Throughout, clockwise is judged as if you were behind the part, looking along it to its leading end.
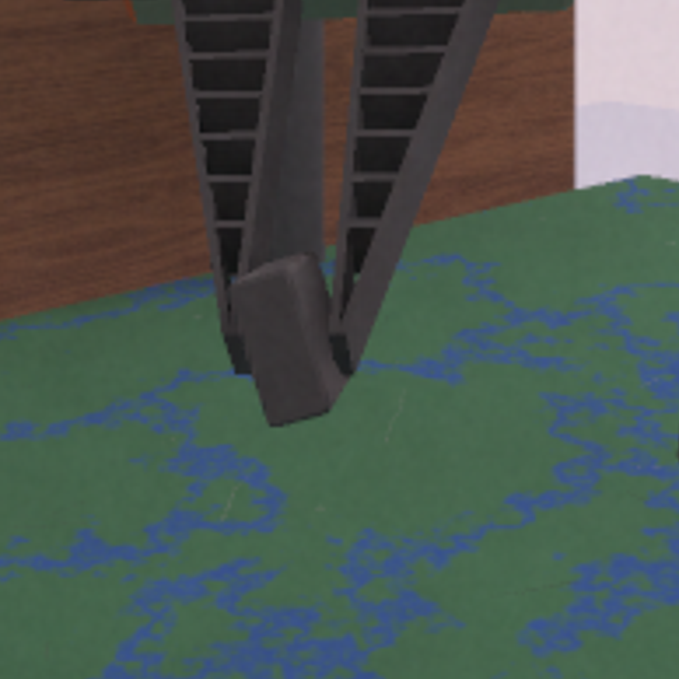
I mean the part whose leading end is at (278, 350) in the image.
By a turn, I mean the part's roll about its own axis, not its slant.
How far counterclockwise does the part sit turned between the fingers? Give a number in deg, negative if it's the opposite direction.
-16
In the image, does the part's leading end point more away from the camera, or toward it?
toward
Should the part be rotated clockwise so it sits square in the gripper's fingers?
no
